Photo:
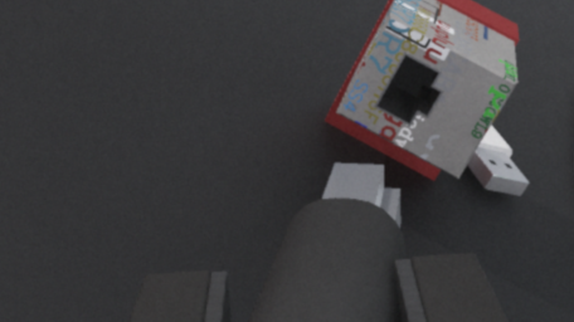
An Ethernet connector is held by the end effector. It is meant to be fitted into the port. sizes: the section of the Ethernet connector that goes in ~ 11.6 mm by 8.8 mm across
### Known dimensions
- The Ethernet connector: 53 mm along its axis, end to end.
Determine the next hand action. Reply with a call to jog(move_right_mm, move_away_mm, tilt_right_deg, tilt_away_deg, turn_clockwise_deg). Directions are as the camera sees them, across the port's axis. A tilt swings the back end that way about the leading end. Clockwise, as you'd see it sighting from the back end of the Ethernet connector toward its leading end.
jog(2.2, 2.9, -1, 4, 28)
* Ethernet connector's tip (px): (360, 203)
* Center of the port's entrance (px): (407, 89)
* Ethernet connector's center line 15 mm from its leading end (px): (345, 257)
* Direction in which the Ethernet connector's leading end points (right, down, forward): [0.15, -0.17, 0.97]
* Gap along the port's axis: 53.8 mm
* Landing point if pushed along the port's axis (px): (400, 73)
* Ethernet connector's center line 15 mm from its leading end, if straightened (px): (341, 263)
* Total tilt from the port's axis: 4°
